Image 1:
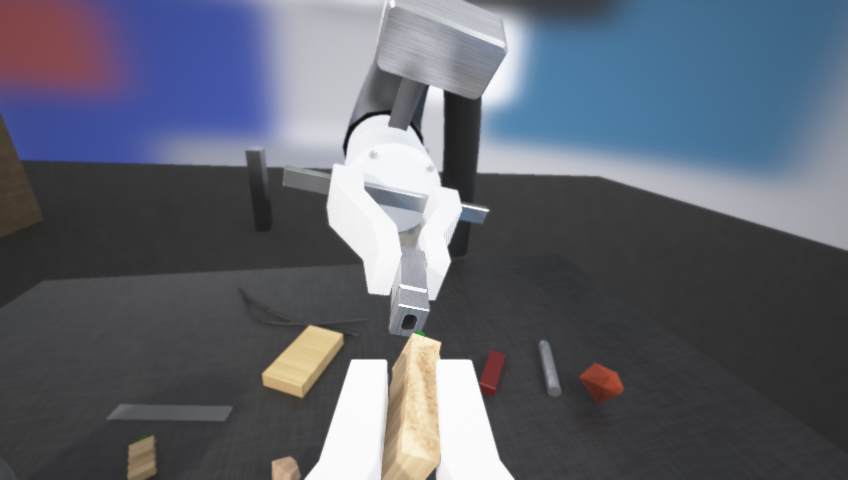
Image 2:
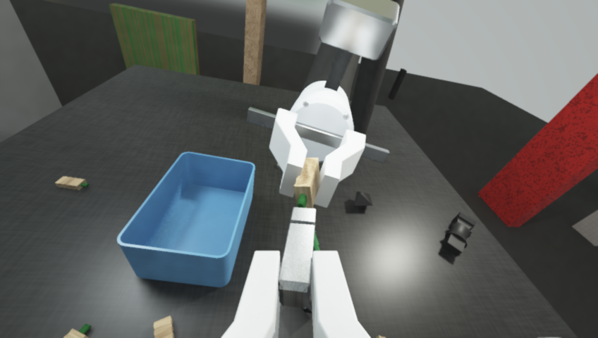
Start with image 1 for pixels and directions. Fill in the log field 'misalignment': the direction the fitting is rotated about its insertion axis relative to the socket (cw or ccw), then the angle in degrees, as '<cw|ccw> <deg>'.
cw 7

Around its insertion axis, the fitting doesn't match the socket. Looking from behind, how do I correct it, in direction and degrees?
Counter-clockwise by 7°

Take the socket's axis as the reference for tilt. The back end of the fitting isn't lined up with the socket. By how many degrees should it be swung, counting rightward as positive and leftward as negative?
+5°

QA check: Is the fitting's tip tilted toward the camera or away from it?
The tip is tilted 3° away from the camera.

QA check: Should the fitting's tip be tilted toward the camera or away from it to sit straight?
The tip should be tilted 3° toward the camera.

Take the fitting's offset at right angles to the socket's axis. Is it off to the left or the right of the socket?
right

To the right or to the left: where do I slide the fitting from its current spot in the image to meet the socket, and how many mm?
To the left, 2.5 mm

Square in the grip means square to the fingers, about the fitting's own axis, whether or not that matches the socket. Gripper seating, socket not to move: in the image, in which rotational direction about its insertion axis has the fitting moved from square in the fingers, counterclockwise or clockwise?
Clockwise
